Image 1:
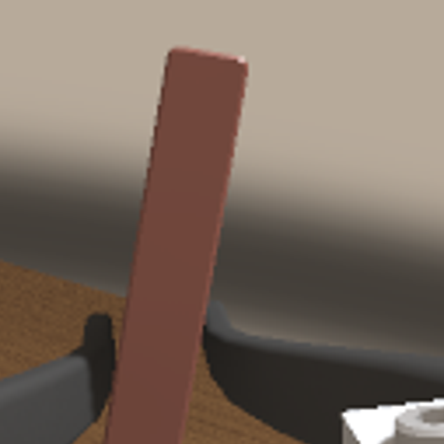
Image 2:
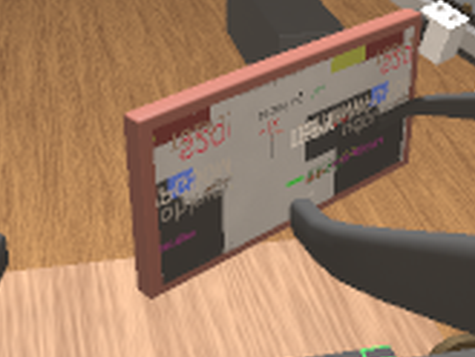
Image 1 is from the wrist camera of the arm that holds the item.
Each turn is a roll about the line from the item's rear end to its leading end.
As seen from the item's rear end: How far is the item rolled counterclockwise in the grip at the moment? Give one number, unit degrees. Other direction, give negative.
-16
